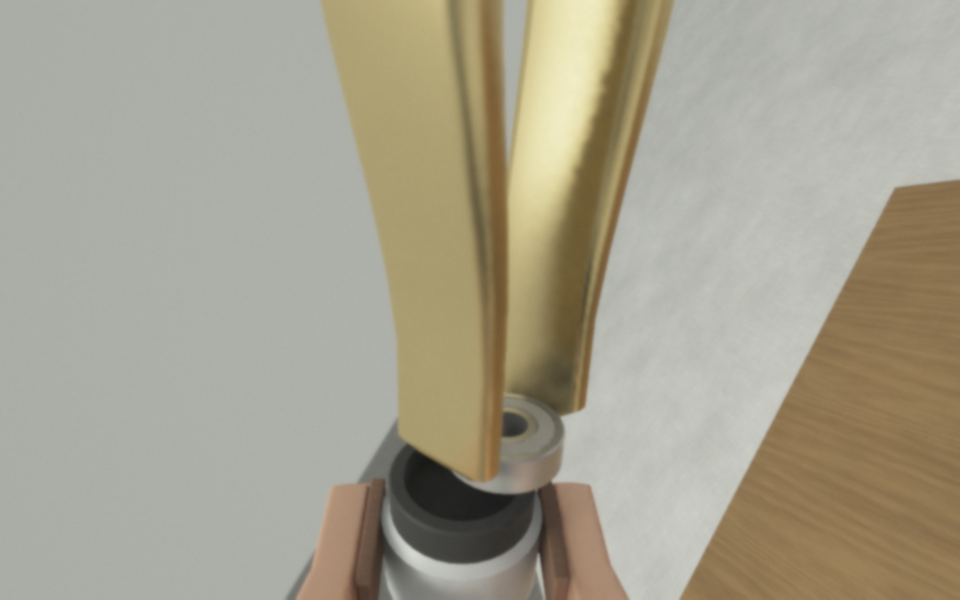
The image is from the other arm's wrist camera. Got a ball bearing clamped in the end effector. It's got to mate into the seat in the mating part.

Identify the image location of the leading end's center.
(504, 453)
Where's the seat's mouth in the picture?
(462, 473)
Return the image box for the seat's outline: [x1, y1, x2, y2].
[403, 432, 521, 520]
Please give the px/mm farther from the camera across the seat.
4.6
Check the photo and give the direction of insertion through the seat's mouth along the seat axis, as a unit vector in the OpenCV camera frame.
[-0.03, 0.86, 0.51]
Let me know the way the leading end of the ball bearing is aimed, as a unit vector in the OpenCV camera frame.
[-0.03, 0.92, 0.40]
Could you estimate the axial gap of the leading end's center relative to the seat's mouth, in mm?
3
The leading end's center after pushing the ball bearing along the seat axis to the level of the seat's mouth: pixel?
(503, 468)
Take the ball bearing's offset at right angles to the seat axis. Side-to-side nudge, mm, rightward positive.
-7 mm
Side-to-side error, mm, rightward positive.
7 mm
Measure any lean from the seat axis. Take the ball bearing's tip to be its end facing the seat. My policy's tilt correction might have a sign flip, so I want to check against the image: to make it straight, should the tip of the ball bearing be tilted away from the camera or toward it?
The tip should be tilted away from the camera.
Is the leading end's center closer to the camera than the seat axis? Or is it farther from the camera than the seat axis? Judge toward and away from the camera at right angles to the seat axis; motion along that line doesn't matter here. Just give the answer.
farther
